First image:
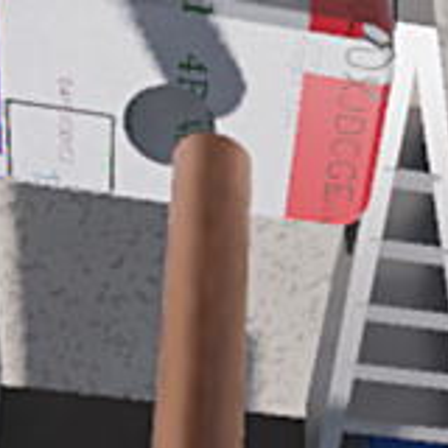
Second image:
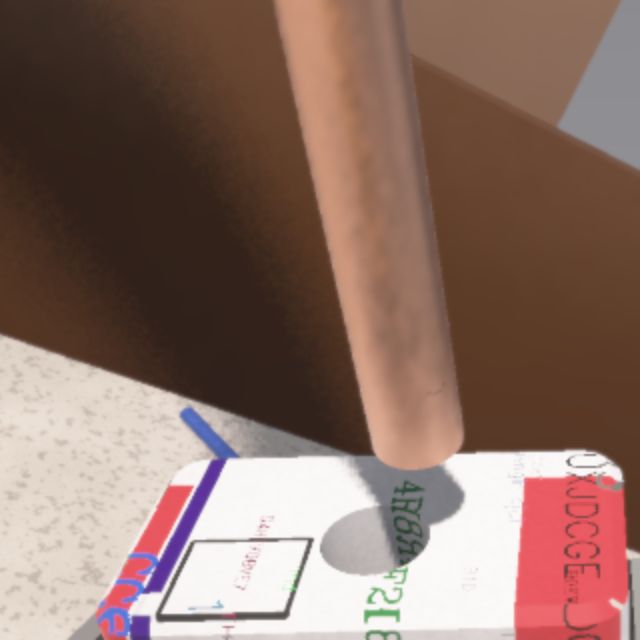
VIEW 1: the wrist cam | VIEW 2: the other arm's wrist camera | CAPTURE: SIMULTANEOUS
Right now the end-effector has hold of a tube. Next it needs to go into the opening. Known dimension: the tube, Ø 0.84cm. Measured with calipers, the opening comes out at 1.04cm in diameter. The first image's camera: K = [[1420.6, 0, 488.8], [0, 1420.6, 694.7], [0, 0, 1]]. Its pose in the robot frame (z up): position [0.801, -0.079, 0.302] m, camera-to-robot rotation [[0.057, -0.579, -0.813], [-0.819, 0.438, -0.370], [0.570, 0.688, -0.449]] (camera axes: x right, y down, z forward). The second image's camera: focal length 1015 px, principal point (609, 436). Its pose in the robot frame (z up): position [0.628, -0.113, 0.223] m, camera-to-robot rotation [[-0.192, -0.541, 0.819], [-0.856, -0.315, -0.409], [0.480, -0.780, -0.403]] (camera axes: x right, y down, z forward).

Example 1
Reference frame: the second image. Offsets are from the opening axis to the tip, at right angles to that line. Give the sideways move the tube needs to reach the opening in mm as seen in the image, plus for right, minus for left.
-5.4 mm
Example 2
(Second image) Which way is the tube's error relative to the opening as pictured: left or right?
Right
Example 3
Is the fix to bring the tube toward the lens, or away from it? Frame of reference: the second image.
Toward the lens, 1.6 mm.
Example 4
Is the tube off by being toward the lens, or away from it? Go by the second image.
Away from the lens, 1.6 mm.
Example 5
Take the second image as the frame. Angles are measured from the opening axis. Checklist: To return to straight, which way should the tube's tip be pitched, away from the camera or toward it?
The tip should be pitched 7° toward the camera.
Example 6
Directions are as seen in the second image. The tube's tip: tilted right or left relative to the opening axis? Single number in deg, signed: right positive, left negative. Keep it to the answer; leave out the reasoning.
2
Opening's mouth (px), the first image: (169, 126)
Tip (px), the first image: (213, 163)
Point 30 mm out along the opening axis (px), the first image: (156, 304)
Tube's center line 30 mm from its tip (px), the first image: (201, 382)
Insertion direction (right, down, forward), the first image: [-0.08, -0.82, 0.56]
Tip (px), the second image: (418, 438)
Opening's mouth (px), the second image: (375, 538)
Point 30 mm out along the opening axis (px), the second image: (321, 247)
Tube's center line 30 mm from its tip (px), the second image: (362, 133)
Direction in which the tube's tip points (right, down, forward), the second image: [0.01, 0.75, 0.67]
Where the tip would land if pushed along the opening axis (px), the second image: (430, 519)
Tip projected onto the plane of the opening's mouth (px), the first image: (215, 111)
